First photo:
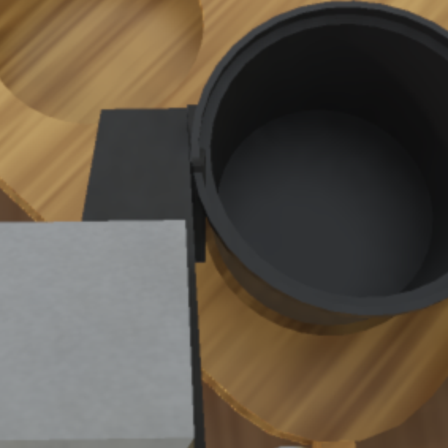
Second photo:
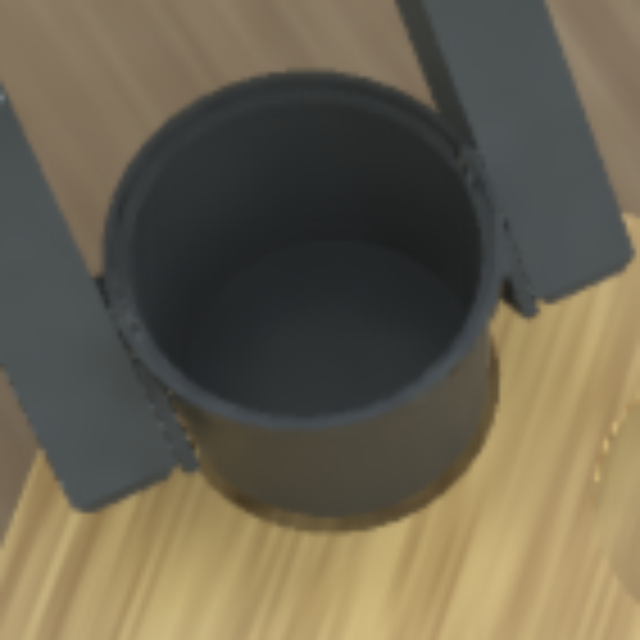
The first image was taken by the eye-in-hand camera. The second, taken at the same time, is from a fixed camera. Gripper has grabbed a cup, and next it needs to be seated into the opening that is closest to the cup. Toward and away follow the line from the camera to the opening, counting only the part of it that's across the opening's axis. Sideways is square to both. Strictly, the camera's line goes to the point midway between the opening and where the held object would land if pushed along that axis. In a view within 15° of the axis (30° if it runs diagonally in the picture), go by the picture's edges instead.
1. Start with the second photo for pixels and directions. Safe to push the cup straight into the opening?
Yes. It's lined up and straight, so push it straight in.

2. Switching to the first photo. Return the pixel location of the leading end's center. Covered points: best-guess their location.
(323, 210)

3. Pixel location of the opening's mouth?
(321, 214)

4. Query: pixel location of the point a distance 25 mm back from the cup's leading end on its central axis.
(352, 157)

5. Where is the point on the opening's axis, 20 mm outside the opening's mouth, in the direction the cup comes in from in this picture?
(343, 174)

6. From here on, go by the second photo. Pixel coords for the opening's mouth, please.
(335, 381)

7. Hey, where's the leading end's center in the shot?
(333, 374)

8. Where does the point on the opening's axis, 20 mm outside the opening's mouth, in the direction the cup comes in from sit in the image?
(315, 296)

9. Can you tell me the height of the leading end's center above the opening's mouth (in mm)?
1.8 mm

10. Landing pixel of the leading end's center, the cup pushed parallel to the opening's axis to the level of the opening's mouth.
(335, 382)

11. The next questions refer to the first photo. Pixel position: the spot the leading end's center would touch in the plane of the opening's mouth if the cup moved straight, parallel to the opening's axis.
(321, 214)
